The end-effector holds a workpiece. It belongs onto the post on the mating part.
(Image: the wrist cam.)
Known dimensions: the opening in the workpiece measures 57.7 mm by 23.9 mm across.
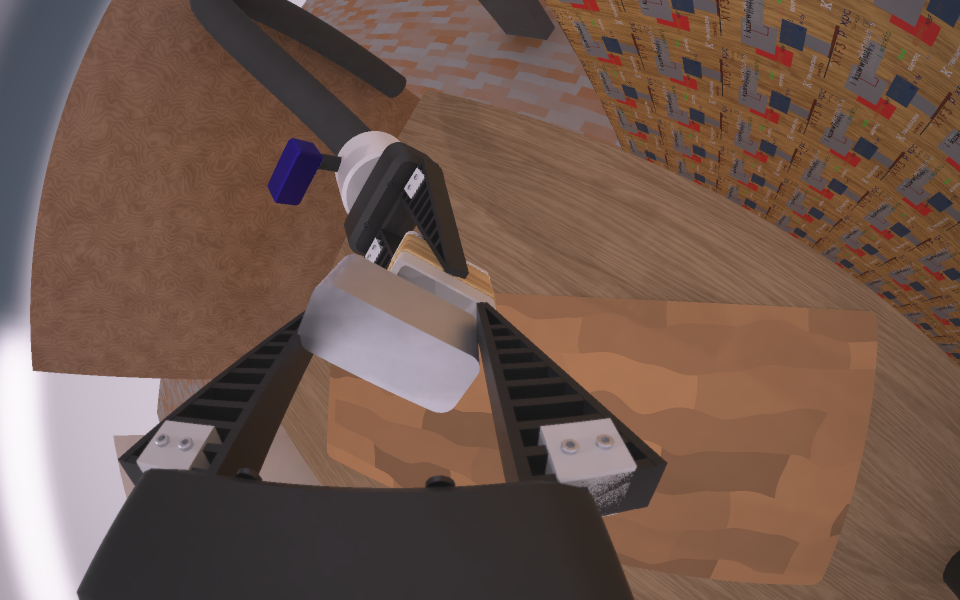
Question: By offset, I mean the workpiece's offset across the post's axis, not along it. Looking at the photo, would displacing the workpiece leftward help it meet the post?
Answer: No
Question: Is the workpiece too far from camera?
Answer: No
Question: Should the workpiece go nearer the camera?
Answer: No
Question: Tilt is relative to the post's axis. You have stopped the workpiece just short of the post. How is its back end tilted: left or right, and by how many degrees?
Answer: Left, 2°
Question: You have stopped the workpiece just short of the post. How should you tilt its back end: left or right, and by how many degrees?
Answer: Right, 2°
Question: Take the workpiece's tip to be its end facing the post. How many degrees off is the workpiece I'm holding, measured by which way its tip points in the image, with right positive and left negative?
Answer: 2°
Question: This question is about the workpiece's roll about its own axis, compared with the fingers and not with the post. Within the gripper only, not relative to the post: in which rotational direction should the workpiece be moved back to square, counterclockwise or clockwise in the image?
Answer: Counterclockwise
